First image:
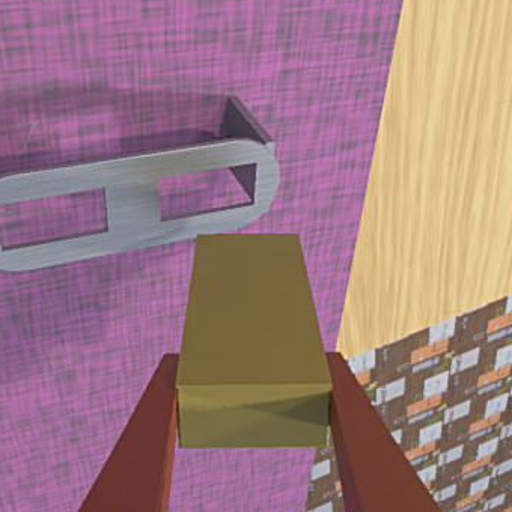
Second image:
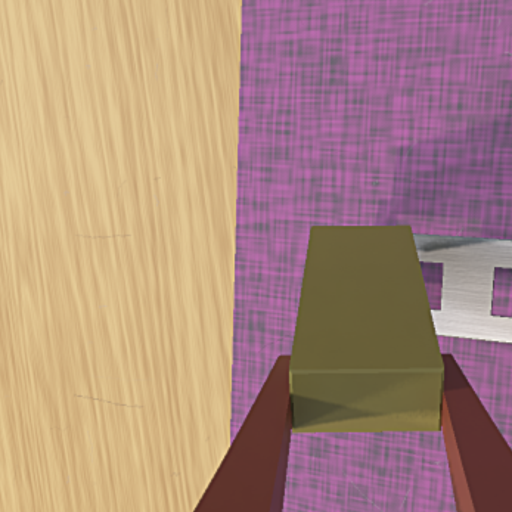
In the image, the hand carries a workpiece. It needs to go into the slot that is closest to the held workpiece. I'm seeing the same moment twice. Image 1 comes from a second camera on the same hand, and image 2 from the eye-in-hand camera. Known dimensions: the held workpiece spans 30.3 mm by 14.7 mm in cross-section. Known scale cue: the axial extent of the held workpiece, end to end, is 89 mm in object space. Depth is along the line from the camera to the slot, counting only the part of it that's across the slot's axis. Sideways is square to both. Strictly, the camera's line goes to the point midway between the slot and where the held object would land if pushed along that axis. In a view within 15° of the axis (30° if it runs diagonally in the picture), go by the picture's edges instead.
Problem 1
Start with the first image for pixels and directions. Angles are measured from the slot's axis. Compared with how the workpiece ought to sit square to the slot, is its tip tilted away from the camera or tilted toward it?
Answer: Away from the camera
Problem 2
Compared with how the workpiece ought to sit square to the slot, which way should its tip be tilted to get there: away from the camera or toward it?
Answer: Toward it
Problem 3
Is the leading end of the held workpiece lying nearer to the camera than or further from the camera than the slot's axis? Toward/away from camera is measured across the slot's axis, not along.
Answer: further
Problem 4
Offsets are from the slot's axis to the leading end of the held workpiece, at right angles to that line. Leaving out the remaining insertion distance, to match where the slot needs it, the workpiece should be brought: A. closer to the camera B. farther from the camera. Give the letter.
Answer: A
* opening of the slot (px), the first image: (208, 192)
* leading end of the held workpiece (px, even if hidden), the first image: (247, 255)
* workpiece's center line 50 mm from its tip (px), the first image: (250, 329)
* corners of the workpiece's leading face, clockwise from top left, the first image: (199, 235), (296, 234), (295, 276), (200, 276)
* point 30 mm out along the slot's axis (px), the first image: (245, 248)
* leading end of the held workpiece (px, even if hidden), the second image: (360, 247)
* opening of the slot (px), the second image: (396, 283)
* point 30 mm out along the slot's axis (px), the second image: (364, 291)
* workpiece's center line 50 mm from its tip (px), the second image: (363, 317)
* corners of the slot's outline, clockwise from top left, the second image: (353, 256), (443, 263), (440, 311), (351, 302)
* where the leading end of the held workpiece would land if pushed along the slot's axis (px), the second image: (381, 245)
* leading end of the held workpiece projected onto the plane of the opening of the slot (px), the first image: (225, 221)
